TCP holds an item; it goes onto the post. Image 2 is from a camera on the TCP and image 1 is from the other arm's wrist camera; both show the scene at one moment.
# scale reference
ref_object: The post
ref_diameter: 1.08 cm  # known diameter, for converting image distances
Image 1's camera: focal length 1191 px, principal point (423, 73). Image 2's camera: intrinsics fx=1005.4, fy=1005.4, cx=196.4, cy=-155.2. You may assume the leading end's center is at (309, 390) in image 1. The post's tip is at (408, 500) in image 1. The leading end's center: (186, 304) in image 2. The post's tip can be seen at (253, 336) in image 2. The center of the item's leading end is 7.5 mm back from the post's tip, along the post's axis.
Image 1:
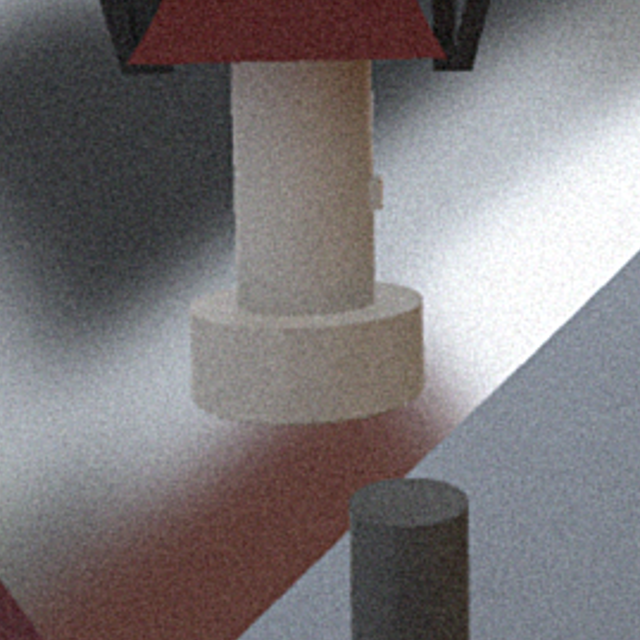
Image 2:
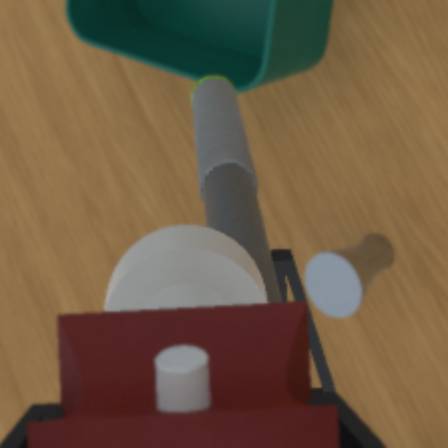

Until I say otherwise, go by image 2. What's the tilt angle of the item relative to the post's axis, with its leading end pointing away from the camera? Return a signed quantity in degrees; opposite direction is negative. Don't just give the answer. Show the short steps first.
Leading end at (186, 304)
30 mm back along its center line: (188, 424)
If it were straight, that would be at (190, 432)
The difference has a component of 7.9 px toward the camera
At about 8.94 px/mm, that's 7.9 / 8.94 = 0.9 mm
Its tail end leans asin(0.9 / 30) = 2° that way, so its leading end points away from the camera
So: 2
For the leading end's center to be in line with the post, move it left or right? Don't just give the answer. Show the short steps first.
Leading end at (186, 304), post at (253, 336)
Gap along the axis ≈ 7.5 mm
Pushed straight on, it lands at (185, 280)
Its miss has a component of 61.4 px left
Scale that way ≈ 6.76 px/mm
Offset = 61.4 / 6.76 = 9.1 mm
So: right
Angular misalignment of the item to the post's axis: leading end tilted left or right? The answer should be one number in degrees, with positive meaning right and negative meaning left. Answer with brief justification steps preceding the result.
Leading end at (186, 304)
30 mm back along its center line: (188, 424)
If it were straight, that would be at (190, 432)
The difference has a component of 2.1 px left
At about 9.05 px/mm, that's 2.1 / 9.05 = 0.2 mm
Its tail end leans asin(0.2 / 30) = 0° that way
So: 0
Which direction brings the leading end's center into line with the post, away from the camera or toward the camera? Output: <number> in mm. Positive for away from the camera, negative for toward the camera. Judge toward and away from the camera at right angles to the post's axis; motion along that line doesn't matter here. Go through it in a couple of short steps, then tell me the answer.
Image 2: leading end at (186, 304), post at (253, 336)
Image 1: leading end at (309, 390), post at (408, 500)
Let g be the gap along the axis, d the offset away from image 2's camera, and s the offset to the right in image 2
s ≈ -9.1 mm
In image 2 it looks -5.4 mm out along the axis: 0.46 g + 0.89 d + 0.05 s = -5.4
In image 1 it looks 10.3 mm out along the axis: 0.92 g - 0.38 d + 0.02 s = 10.3
Solving: g = 7.5 mm, d = -9.4 mm
So: 9.4
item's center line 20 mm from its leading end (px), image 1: (304, 185)
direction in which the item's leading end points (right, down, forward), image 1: [0.02, 1.00, 0.02]
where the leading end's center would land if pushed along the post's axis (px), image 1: (310, 465)
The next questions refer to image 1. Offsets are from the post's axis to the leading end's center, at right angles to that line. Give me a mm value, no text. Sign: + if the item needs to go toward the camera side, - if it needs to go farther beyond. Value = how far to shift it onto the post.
9.3
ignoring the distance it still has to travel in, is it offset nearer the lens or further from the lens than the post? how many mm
further from the lens, 9.3 mm
